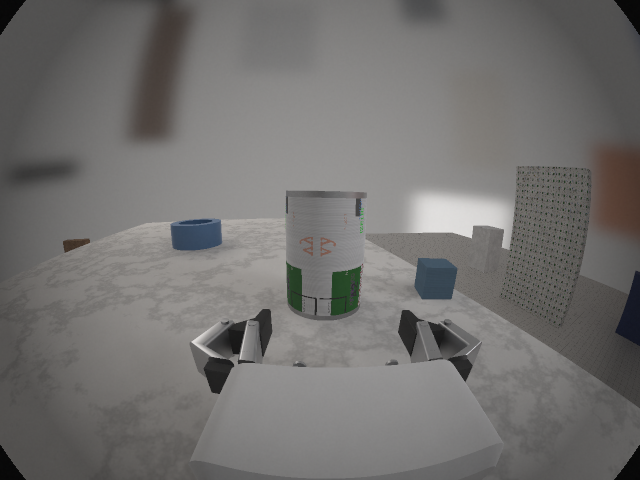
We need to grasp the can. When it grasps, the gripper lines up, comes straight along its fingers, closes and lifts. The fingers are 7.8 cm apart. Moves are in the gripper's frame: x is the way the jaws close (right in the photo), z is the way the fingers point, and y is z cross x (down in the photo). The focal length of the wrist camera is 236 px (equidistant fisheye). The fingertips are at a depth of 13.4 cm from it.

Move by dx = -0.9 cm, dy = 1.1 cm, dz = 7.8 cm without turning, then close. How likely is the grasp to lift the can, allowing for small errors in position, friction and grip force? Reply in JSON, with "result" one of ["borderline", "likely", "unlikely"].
{"result": "borderline"}

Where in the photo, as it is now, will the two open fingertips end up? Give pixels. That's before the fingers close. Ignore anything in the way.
[279, 285] and [364, 287]

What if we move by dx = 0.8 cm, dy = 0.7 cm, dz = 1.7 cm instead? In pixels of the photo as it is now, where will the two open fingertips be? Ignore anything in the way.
[289, 316] and [402, 316]

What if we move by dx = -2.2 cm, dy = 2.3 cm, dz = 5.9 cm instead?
[261, 306] and [351, 309]
